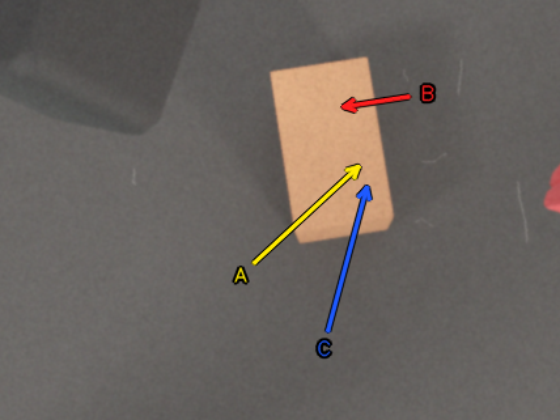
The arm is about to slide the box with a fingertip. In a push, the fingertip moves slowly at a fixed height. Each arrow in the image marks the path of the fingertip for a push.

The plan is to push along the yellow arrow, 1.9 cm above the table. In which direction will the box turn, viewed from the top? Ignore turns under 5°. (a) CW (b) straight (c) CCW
c
